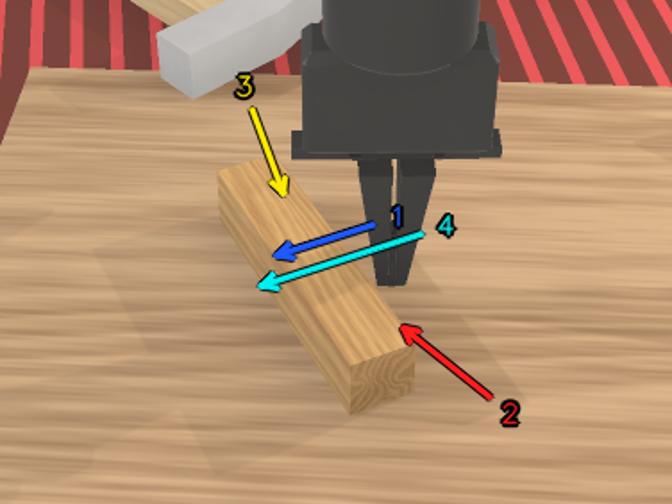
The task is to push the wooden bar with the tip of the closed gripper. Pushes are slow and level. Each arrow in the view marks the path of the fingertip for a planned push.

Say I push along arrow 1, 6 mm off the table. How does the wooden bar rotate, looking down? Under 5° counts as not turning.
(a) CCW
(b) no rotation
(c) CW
a

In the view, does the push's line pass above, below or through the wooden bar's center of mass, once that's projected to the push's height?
Above it

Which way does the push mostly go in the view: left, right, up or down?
left

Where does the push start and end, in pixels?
From [372, 224] to [277, 255]
